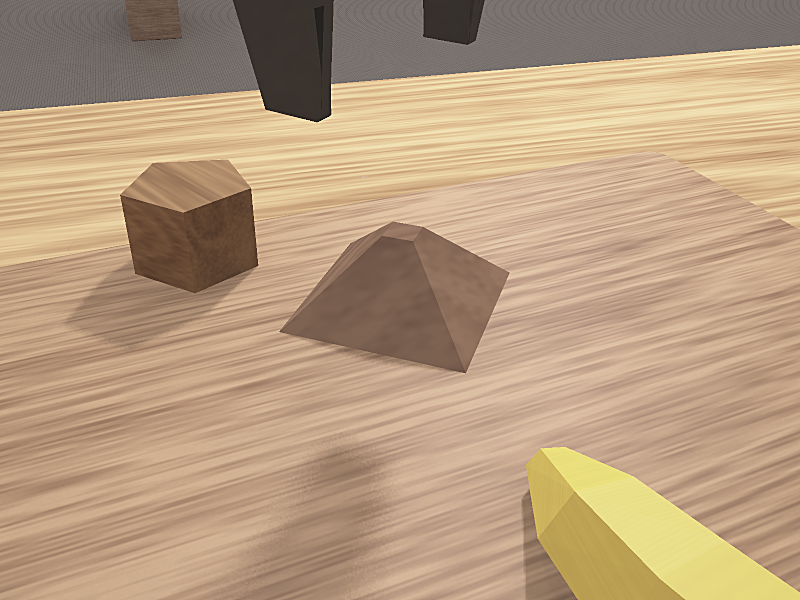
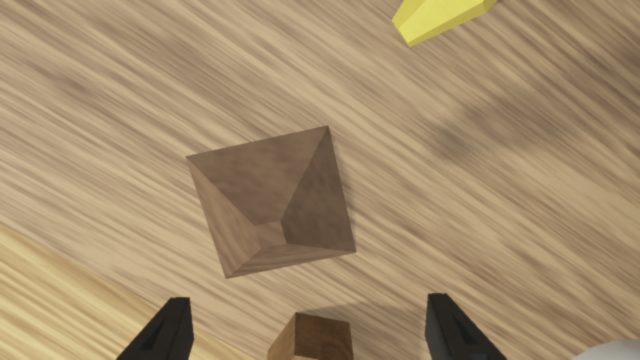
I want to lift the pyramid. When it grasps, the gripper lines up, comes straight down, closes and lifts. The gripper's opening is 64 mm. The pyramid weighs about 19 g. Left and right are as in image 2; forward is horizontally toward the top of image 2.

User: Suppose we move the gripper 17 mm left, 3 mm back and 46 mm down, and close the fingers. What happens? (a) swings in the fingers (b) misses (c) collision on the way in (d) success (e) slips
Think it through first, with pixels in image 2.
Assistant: Open fingertips: (168, 247) and (350, 245)
Their height above the table: 30 mm
Way in: clear.
Between the pads: nothing. They close 6 mm short of it.
Answer: b
